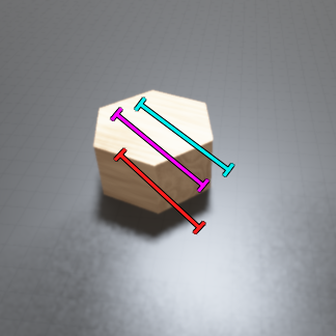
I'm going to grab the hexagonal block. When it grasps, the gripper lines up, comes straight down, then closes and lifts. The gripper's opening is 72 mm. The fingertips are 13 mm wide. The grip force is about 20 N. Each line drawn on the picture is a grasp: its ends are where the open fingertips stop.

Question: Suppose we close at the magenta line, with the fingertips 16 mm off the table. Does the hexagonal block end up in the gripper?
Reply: Yes
